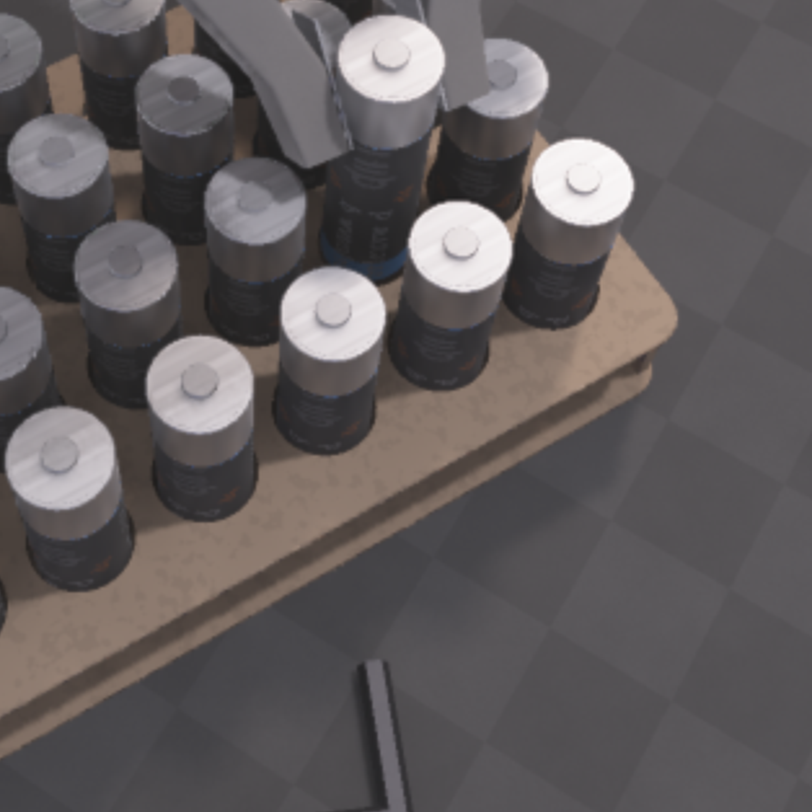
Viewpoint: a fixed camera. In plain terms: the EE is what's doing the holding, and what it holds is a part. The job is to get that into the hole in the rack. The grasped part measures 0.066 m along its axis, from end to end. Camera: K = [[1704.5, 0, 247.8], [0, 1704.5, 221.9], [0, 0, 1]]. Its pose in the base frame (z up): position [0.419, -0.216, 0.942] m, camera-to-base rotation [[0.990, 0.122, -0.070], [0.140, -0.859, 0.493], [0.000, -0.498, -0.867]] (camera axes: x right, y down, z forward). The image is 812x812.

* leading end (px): (365, 241)
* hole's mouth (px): (367, 243)
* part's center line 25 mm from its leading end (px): (374, 178)
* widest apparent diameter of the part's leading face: 90 px
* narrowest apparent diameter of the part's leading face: 78 px
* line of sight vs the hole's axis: 29 degrees
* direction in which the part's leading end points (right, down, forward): [-0.01, 0.49, 0.87]
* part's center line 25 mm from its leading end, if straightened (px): (373, 177)
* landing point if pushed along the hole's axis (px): (365, 244)
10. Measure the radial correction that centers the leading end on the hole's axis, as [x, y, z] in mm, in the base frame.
[0.3, 0.4, 0.0]
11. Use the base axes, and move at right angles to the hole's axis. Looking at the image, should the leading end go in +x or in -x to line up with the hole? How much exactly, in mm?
0 mm
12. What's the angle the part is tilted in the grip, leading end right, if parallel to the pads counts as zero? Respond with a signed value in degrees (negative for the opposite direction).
0
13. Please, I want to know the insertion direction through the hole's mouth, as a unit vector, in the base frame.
[0.00, 0.00, -1.00]
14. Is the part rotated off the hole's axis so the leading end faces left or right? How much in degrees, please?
0 degrees
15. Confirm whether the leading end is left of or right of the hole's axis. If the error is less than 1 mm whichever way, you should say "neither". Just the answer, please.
neither
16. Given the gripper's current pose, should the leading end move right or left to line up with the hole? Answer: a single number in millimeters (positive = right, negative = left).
0
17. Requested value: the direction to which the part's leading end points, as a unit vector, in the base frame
[-0.01, 0.00, -1.00]
